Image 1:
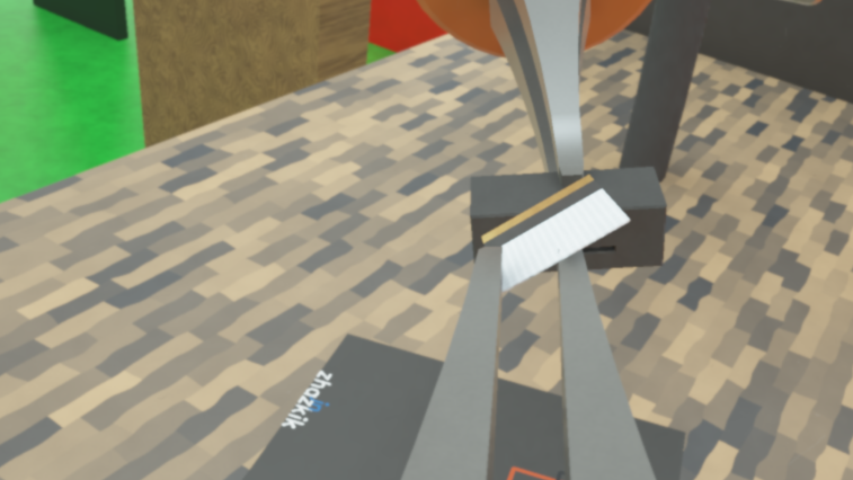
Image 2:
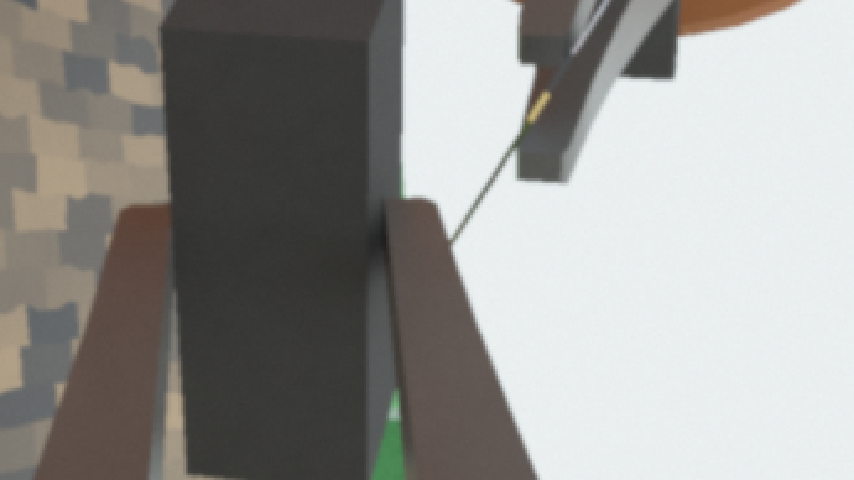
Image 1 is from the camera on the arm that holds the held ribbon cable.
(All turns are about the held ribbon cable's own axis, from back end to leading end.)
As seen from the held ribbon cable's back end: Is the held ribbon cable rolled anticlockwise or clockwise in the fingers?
Anticlockwise
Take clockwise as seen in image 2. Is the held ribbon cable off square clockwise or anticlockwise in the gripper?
Clockwise
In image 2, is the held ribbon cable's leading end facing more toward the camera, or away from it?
Toward
